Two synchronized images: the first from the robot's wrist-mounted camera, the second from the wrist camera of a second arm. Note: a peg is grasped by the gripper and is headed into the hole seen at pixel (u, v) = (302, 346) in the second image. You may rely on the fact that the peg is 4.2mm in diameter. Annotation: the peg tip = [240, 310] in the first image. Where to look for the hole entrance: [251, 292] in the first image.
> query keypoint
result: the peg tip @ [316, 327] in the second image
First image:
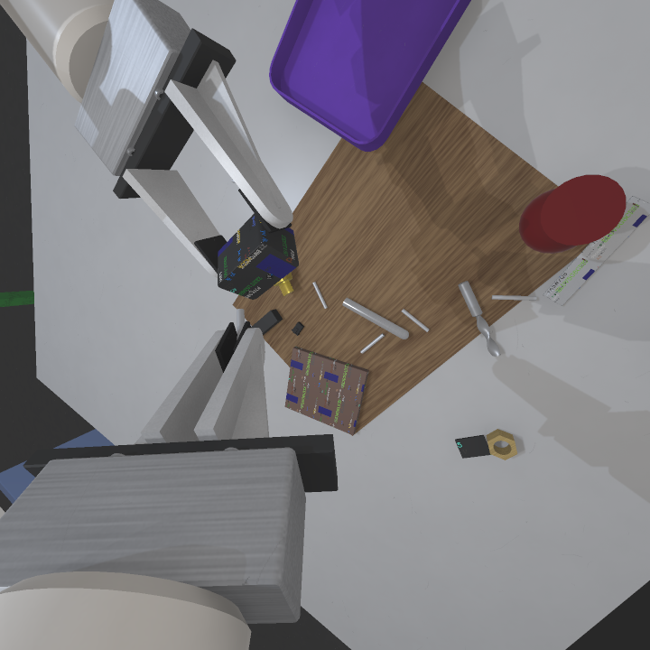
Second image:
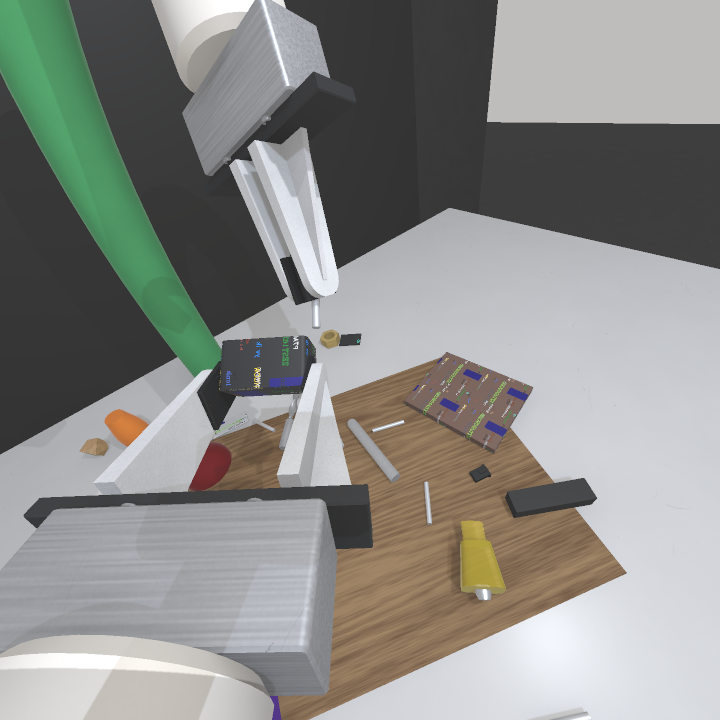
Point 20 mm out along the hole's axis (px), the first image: [252, 322]
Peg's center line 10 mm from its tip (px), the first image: [240, 326]
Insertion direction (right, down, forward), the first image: [-0.17, -0.87, 0.46]
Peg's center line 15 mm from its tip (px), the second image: [315, 300]
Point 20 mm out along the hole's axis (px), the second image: [302, 310]
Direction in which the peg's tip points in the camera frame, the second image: [0.05, 0.97, -0.24]
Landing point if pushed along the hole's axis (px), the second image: [316, 344]
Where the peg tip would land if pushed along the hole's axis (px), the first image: [239, 297]
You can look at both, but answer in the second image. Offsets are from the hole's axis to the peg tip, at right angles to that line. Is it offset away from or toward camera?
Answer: Toward
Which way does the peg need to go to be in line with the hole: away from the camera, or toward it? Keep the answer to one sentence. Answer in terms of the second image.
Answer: It needs to go away from the camera.
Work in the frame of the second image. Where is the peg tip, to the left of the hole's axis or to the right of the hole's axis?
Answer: Right
